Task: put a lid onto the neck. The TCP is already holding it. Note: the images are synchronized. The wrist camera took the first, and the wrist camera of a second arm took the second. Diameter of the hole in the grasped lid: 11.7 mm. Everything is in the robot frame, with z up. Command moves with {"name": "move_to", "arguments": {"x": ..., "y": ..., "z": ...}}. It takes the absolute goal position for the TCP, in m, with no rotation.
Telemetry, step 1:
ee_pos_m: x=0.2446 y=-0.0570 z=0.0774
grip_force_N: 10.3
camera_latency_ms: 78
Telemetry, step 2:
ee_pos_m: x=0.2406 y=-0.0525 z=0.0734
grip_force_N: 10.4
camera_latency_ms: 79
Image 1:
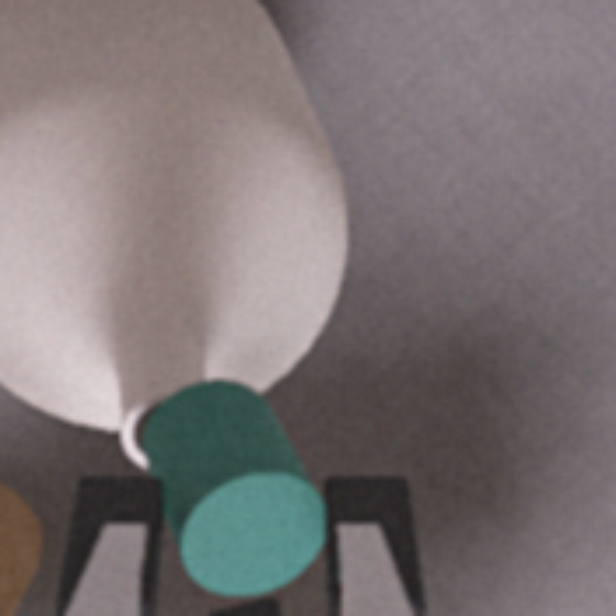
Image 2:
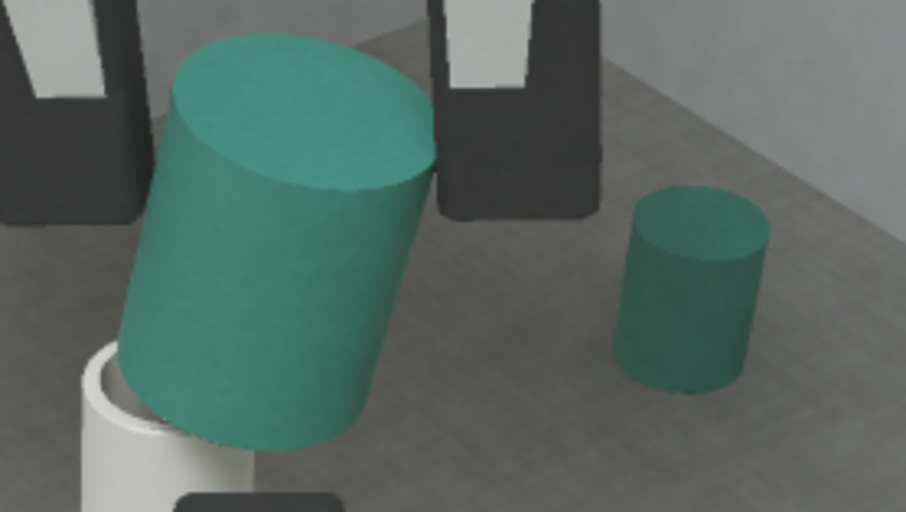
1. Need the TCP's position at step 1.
x=0.2446 y=-0.0570 z=0.0774
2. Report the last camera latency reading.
79 ms
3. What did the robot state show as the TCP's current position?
x=0.2406 y=-0.0525 z=0.0734
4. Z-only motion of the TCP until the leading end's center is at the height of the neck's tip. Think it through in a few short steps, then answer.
Now at x=0.2406 y=-0.0525 z=0.0734
Move by x=0.0000 y=0.0000 z=-0.0013
x: 0.2406 + 0.0000 = 0.2406
y: -0.0525 + 0.0000 = -0.0525
z: 0.0734 - 0.0013 = 0.0721
Answer: {"name": "move_to", "arguments": {"x": 0.2406, "y": -0.0525, "z": 0.0721}}
